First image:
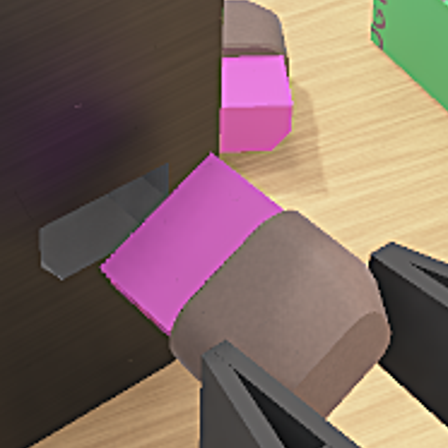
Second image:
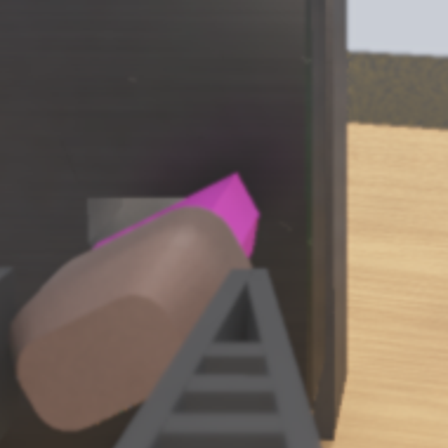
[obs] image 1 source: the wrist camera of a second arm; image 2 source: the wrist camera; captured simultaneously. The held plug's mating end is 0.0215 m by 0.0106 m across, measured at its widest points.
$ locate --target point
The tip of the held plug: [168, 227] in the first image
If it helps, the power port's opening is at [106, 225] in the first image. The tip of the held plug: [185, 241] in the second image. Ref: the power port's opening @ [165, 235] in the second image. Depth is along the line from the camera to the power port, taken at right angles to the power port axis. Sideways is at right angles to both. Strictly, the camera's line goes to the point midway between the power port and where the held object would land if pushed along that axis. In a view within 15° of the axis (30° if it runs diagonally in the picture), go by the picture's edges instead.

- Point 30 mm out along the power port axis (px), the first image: [250, 352]
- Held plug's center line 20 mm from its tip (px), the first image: [267, 311]
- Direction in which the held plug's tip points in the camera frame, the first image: [-0.61, -0.41, 0.68]
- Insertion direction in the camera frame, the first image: [-0.61, -0.41, 0.68]
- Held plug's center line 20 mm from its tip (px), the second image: [140, 306]
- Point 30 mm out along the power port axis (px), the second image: [91, 334]
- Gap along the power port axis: 8 mm
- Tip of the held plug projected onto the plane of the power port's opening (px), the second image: [199, 221]
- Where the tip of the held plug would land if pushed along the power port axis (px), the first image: [134, 198]
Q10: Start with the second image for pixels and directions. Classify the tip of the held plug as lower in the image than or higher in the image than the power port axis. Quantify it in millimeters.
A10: 2 mm higher
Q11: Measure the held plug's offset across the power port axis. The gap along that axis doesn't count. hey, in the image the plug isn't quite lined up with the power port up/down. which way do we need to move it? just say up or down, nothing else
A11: down
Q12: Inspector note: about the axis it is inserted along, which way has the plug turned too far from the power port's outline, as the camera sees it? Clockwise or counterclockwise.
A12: counterclockwise
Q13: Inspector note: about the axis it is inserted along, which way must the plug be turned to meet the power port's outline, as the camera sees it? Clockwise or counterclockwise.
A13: clockwise
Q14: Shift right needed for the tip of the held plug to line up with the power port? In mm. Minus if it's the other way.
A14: -5
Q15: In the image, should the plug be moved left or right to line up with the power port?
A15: Left
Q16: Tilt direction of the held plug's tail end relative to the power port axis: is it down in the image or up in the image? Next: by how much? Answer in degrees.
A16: 0.0°
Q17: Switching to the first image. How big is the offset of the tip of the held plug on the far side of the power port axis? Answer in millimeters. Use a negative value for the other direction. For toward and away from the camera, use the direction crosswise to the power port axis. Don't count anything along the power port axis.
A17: +1
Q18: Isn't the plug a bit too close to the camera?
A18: No
